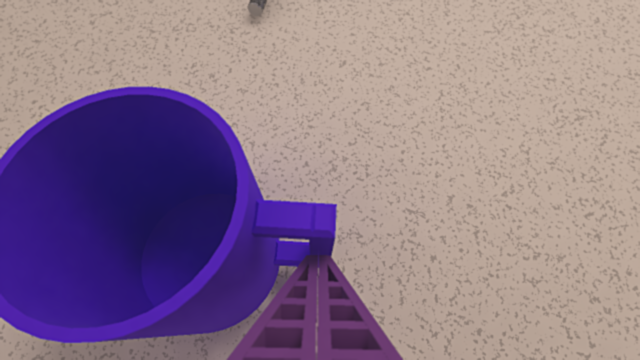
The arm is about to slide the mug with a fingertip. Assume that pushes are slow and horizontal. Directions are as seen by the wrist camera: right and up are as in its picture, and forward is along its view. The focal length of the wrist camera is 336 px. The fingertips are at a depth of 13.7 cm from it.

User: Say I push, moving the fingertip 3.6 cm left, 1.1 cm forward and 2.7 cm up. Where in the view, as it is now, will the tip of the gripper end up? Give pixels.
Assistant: [236, 205]

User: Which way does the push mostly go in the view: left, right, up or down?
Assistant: left

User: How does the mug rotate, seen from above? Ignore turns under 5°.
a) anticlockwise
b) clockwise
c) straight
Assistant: a

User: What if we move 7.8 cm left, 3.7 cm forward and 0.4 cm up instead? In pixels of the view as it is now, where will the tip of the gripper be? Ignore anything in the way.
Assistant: [168, 246]
